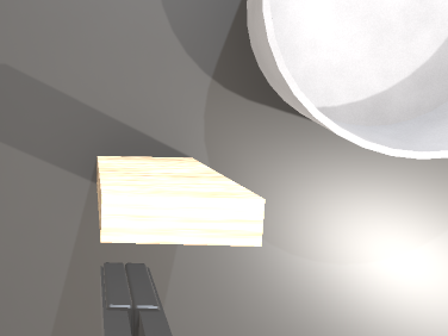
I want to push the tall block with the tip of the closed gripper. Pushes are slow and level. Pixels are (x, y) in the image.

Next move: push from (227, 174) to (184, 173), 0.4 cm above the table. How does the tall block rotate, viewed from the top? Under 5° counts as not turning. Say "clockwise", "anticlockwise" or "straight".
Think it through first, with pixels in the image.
In the image, it goes mostly left.
The center of mass is at (157, 189). Projected to the push's height, it's at (145, 172).
The push's line passes through the center of mass.
Pushing left, through the center of mass, slides it with almost no turn.
Answer: straight
